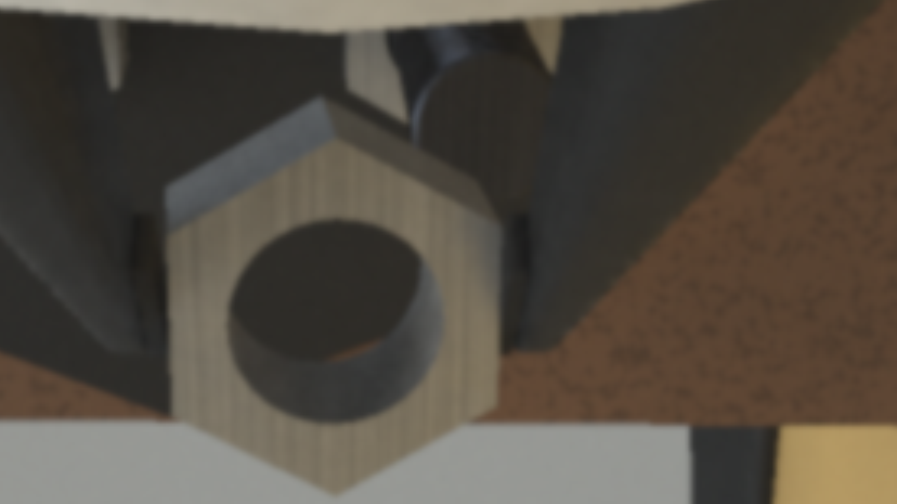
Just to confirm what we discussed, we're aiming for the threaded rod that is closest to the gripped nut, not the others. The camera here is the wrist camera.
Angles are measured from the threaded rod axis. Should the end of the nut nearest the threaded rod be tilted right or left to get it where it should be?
right
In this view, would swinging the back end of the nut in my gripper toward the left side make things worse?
No
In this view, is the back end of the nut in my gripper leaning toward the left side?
No
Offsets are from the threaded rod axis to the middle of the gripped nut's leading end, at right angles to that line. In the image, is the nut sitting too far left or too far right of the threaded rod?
Left
